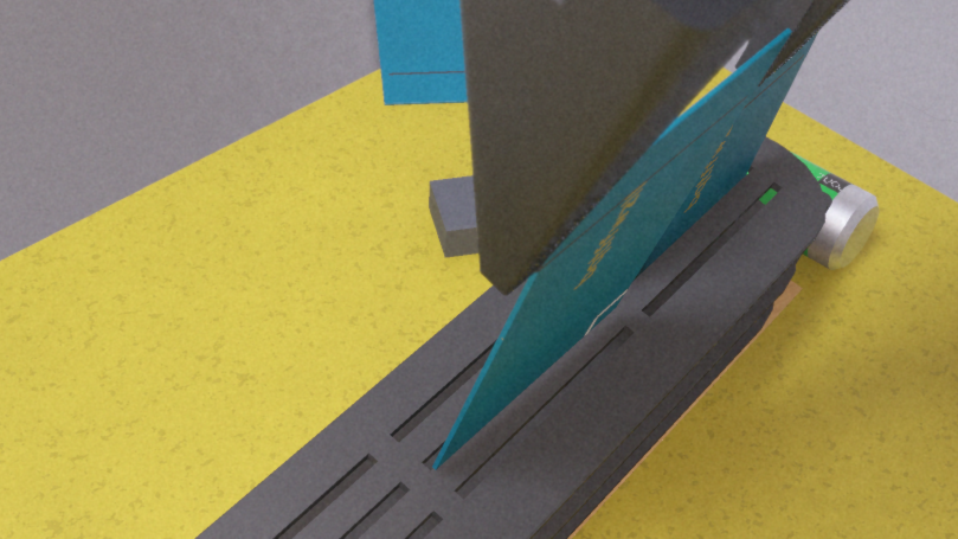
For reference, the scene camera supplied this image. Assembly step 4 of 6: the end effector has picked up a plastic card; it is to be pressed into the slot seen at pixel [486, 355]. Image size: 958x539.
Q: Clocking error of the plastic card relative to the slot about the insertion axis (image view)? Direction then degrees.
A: CW 1.8 deg
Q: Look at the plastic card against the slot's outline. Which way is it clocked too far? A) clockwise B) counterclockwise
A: A
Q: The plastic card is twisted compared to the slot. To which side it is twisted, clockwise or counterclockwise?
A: Clockwise
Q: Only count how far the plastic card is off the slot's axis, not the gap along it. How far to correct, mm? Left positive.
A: 9.5 mm
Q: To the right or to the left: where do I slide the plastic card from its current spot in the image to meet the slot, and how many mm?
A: To the left, 9.5 mm
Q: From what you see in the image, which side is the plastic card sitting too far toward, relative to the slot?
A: The right
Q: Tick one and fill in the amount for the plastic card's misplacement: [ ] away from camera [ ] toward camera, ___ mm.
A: Toward camera, 5.5 mm
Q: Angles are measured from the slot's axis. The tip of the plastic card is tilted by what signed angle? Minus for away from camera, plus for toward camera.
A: -5.5°
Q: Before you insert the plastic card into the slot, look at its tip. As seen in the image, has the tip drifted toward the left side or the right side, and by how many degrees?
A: The left side, 4.4 degrees
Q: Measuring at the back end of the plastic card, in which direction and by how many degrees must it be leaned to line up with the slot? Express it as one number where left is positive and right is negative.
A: +4.4°
